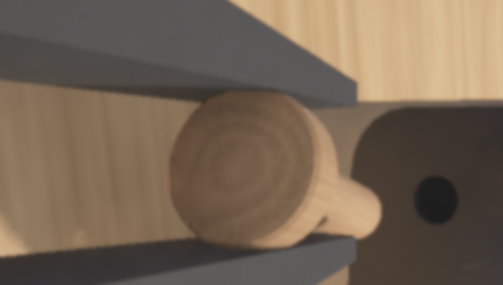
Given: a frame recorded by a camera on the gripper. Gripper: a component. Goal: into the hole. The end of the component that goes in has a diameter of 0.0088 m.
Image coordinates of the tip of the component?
(355, 211)
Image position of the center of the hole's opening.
(435, 200)
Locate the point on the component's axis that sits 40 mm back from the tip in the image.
(244, 166)
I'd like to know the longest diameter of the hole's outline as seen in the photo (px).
50 px
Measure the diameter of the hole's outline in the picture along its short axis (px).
44 px
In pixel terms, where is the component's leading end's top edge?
(353, 186)
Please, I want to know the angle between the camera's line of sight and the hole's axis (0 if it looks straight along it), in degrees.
27°
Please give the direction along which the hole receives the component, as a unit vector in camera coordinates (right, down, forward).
[0.52, 0.00, 0.86]
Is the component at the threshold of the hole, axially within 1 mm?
no
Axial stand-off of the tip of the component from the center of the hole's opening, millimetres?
21.6 mm
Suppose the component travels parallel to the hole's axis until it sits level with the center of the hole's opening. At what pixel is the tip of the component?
(417, 204)
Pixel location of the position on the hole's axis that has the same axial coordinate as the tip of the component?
(375, 207)
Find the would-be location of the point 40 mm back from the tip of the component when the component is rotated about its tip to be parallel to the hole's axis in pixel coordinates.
(155, 236)
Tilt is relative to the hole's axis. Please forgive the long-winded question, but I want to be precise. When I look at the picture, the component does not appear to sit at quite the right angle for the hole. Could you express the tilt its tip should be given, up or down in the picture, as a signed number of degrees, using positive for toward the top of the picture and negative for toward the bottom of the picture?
+9°
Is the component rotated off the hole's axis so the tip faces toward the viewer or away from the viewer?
away
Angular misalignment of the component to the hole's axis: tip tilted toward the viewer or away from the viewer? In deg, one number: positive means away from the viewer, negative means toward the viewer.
18
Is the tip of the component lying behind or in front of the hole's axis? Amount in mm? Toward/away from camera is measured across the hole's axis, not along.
behind, 4.0 mm
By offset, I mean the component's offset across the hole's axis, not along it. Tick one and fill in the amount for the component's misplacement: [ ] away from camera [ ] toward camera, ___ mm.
Away from camera, 4.0 mm
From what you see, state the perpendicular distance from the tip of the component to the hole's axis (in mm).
4.0 mm
